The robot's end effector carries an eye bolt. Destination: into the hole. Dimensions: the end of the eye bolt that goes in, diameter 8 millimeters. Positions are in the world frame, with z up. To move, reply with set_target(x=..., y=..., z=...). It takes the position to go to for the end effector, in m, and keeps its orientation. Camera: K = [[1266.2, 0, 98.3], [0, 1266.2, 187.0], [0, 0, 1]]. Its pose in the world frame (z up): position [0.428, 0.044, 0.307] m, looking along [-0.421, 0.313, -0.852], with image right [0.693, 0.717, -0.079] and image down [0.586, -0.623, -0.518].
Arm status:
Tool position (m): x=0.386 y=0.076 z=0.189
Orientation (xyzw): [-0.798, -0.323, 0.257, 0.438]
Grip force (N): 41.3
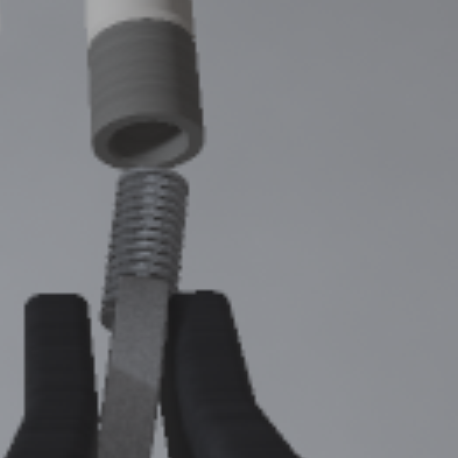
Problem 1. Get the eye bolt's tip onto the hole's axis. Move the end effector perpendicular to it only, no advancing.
set_target(x=0.386, y=0.076, z=0.186)

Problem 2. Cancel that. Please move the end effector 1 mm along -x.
set_target(x=0.385, y=0.076, z=0.189)
